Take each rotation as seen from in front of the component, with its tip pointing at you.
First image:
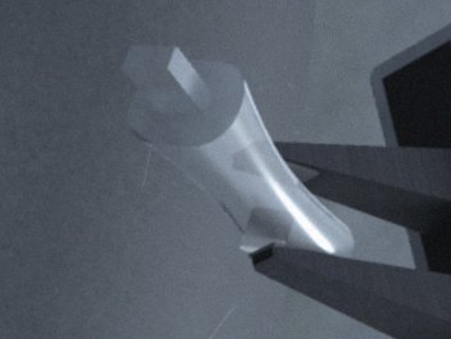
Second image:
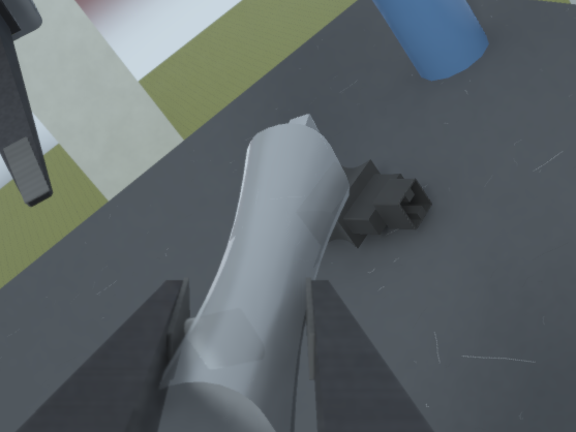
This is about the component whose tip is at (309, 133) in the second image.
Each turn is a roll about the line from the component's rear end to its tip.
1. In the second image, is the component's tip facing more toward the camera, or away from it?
away
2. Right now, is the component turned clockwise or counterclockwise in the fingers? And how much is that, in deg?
clockwise, 26.0 degrees
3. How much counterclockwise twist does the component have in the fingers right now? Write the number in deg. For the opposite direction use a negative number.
-26.0
